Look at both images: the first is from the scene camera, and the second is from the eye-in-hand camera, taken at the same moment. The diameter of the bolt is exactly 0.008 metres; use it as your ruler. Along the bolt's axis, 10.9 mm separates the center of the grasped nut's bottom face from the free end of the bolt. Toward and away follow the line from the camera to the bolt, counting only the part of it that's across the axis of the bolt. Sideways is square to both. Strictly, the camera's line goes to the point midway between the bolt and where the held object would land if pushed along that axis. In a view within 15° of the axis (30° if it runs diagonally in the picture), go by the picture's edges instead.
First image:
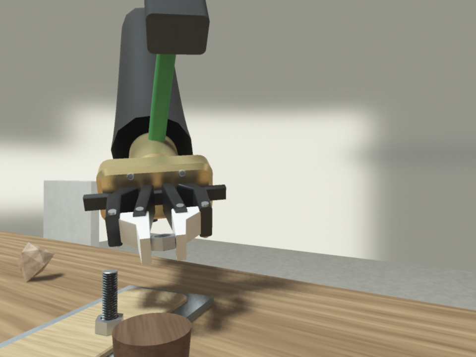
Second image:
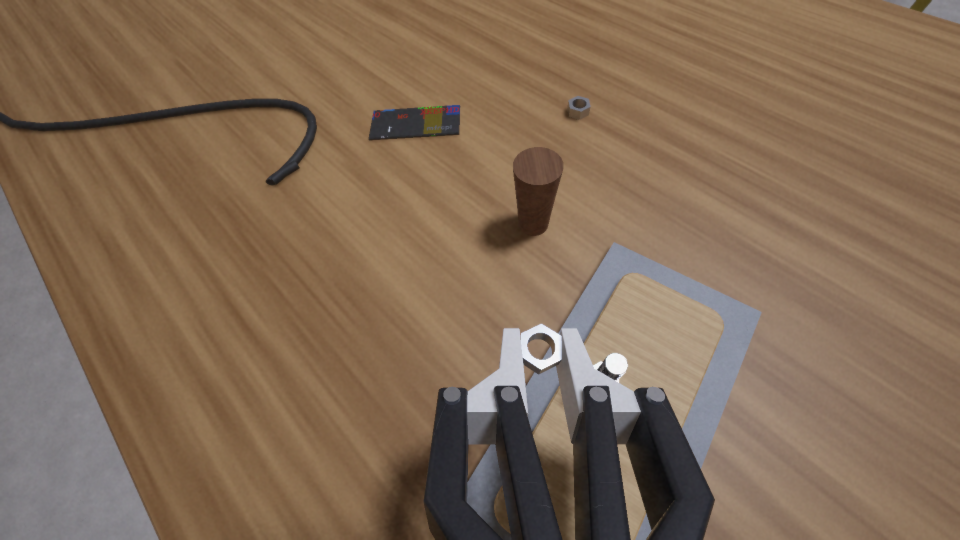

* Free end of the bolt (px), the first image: (109, 270)
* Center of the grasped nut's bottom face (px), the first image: (163, 248)
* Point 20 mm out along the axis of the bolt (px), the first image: (110, 232)
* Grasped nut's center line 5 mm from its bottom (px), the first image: (163, 239)
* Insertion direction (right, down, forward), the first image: [-0.01, 1.00, 0.00]
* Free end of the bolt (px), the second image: (616, 363)
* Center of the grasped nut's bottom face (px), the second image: (538, 352)
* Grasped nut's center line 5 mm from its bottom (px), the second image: (540, 347)
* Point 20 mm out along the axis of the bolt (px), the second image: (631, 346)
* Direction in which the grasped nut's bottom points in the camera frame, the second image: [0.00, 0.47, 0.88]
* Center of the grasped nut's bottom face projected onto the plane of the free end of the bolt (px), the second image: (536, 361)
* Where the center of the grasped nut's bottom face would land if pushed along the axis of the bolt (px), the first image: (163, 268)
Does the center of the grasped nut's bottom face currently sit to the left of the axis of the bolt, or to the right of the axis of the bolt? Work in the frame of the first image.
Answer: Right
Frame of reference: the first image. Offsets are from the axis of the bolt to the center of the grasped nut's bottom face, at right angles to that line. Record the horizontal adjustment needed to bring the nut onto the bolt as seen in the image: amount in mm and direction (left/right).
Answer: 27.3 mm left
